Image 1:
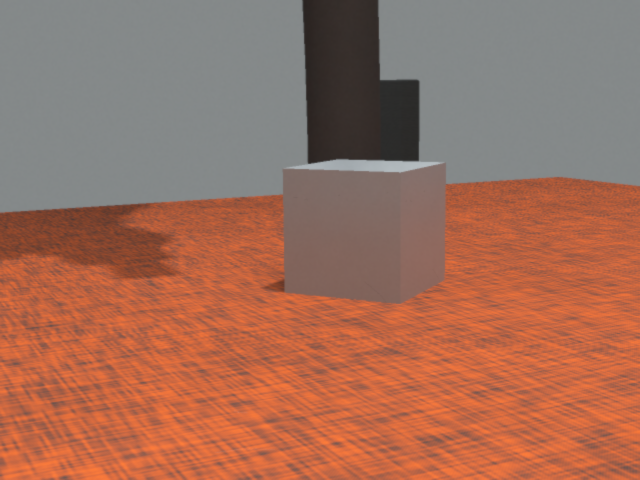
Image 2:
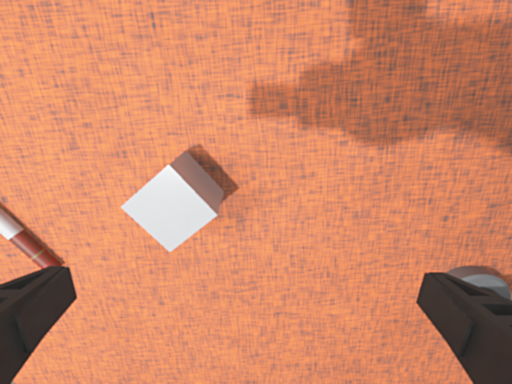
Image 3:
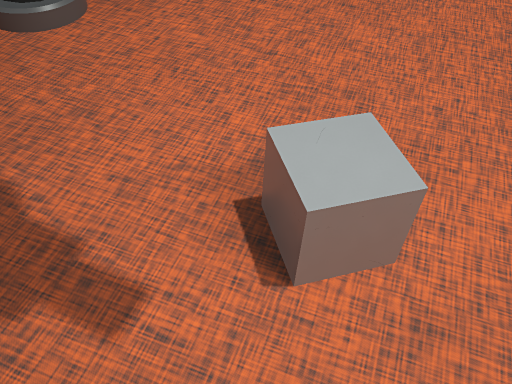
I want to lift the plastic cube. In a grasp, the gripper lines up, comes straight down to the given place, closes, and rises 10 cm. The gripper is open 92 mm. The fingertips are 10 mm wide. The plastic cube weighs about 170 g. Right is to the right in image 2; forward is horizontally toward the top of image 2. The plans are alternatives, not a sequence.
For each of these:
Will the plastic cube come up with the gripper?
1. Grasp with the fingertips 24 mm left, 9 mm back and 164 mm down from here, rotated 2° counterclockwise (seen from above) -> No
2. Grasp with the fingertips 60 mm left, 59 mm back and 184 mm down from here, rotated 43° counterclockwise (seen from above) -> Yes
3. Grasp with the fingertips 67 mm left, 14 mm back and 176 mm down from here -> No
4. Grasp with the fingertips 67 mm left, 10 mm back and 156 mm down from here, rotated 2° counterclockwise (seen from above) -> No
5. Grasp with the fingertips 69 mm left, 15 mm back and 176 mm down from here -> No
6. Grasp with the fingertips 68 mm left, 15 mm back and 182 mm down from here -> No
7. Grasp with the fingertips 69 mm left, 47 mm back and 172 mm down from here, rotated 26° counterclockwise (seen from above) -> Yes
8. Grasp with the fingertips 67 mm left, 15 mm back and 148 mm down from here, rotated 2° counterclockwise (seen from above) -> No
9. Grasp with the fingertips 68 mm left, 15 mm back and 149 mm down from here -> No
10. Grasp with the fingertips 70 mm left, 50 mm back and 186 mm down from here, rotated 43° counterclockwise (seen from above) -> Yes
